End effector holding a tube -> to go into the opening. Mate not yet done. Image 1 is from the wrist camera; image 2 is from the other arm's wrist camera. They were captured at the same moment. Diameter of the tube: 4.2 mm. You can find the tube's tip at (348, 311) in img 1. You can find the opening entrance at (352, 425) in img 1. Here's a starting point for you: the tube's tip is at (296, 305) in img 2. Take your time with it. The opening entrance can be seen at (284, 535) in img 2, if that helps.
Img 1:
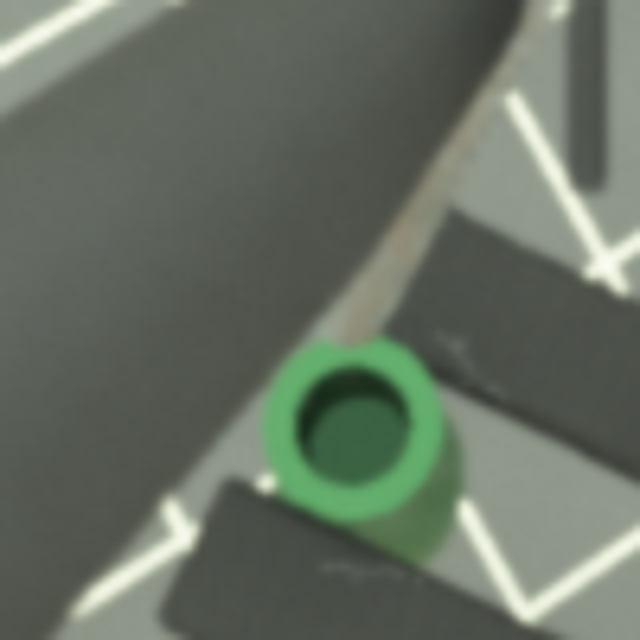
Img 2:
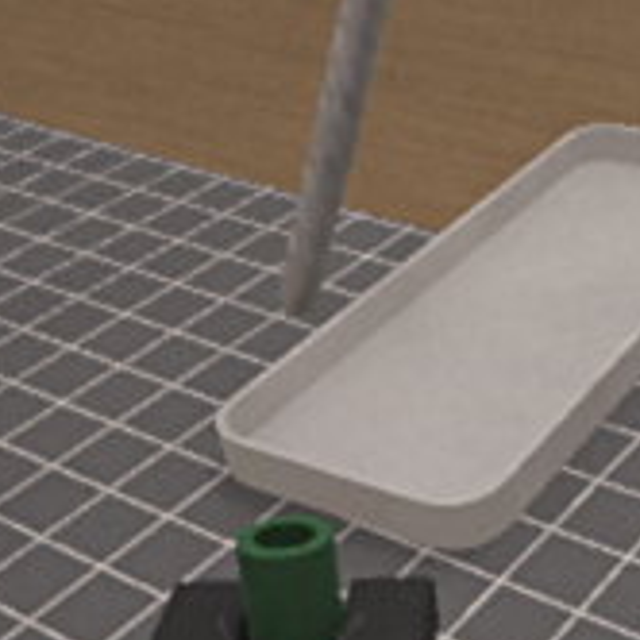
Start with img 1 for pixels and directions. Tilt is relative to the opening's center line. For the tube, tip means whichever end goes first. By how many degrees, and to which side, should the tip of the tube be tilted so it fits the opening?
12° to the right
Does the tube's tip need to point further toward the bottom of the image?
No
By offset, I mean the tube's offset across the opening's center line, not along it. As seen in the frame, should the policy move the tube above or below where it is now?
Below
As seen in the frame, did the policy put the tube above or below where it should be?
Above
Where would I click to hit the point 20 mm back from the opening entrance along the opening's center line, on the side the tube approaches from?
(344, 403)
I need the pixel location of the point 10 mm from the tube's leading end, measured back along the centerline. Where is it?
(386, 238)
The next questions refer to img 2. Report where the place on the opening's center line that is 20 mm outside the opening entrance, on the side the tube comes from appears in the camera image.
(259, 361)
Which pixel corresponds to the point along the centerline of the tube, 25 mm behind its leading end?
(352, 60)
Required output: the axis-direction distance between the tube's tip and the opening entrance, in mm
25.4 mm
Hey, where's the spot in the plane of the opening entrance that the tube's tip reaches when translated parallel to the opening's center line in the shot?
(324, 528)
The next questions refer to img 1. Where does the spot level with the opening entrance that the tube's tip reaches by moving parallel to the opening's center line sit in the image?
(358, 349)
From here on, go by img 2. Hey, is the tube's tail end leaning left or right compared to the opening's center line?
right
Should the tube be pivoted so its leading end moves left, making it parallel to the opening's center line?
no
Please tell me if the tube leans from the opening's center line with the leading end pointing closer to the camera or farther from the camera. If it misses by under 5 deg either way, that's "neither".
farther
